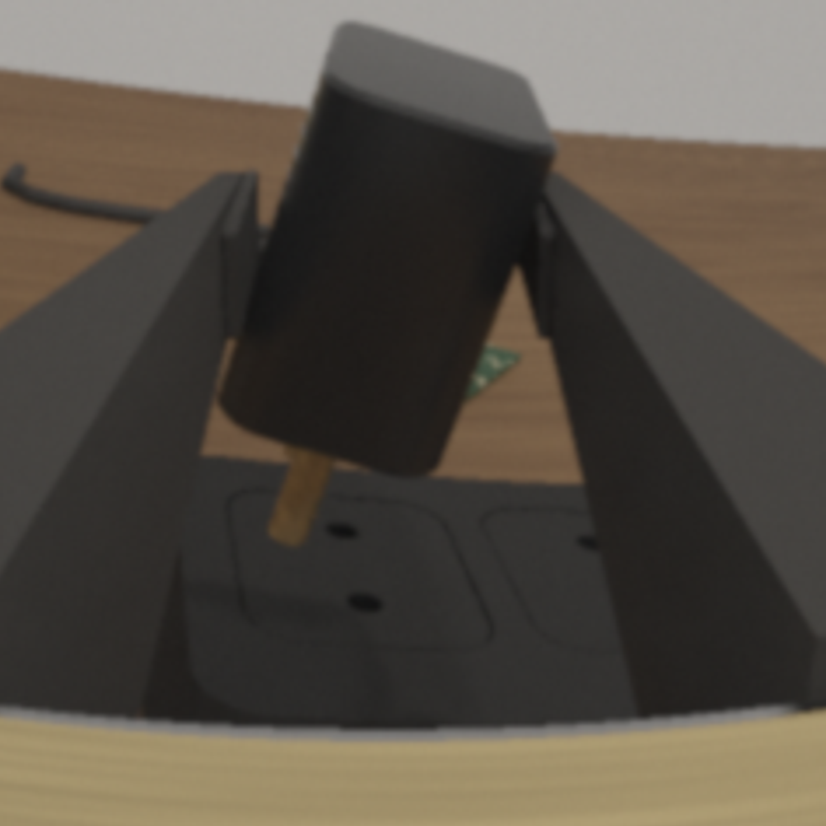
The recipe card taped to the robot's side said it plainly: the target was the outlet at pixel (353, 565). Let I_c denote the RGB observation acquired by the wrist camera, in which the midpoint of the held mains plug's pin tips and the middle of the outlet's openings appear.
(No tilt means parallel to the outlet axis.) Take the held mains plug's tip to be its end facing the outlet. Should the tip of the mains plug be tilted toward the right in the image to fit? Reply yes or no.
yes
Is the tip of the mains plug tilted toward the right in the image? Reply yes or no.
no
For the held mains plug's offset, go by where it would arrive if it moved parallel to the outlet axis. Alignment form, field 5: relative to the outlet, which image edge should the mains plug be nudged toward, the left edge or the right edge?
Right edge
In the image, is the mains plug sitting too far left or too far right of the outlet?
Left
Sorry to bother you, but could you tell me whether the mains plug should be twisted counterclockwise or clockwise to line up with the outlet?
Counterclockwise
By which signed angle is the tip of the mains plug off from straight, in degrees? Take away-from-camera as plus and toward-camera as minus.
+2°
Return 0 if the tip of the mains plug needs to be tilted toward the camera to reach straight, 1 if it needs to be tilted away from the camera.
0
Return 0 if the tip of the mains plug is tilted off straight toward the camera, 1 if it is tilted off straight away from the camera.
1
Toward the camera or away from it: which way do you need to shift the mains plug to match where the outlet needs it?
Away
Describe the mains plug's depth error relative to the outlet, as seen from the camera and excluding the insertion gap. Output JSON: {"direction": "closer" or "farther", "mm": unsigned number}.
{"direction": "closer", "mm": 20}
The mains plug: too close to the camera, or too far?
Too close
